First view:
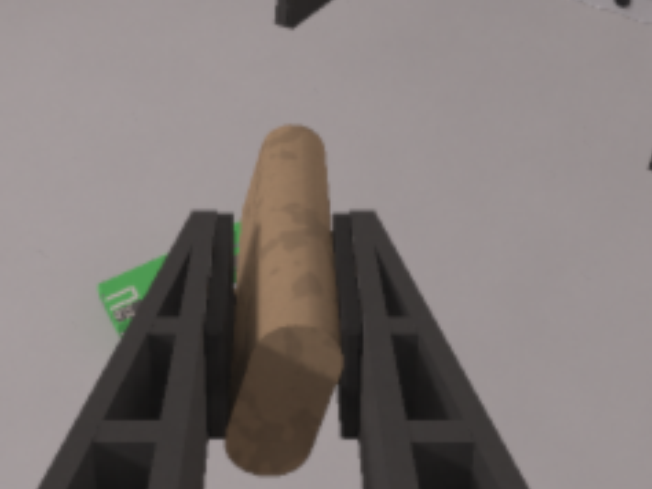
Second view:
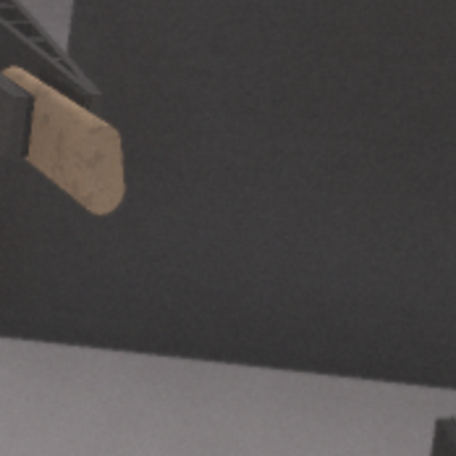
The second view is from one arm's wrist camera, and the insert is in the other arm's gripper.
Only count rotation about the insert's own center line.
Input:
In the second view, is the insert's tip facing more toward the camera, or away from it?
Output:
toward

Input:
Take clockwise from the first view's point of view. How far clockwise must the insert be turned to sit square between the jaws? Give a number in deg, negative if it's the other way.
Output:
-15

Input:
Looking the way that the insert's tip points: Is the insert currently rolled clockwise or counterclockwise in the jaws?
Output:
clockwise

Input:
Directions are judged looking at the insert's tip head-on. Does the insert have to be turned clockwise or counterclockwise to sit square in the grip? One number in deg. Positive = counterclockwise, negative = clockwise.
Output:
-15

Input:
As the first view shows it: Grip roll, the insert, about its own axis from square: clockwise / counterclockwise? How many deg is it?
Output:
clockwise, 15°
